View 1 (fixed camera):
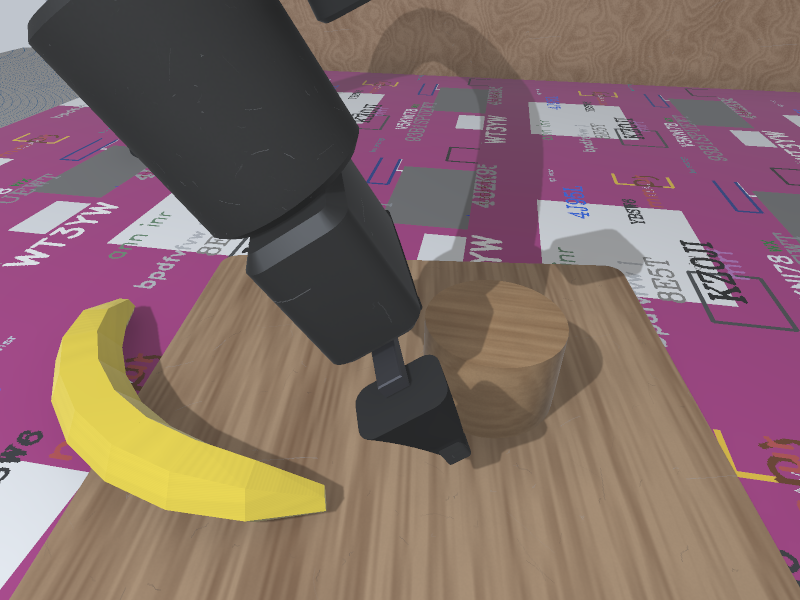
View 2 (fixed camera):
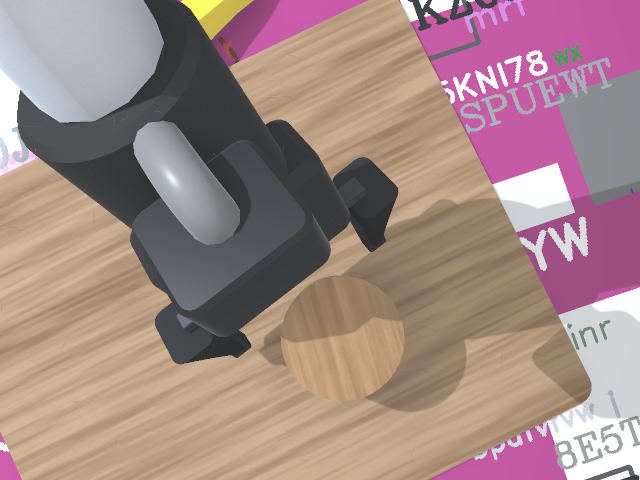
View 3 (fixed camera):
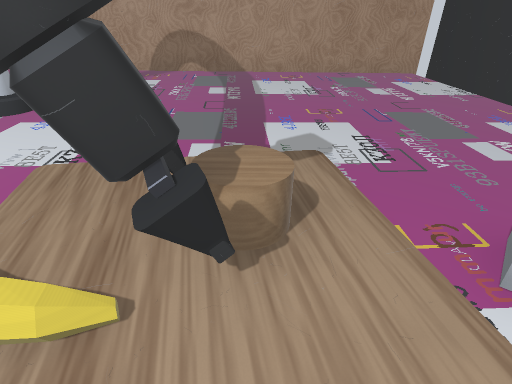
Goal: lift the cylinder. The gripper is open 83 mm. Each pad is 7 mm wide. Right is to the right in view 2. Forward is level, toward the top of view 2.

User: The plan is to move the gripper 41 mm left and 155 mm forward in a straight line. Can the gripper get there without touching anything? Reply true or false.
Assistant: false
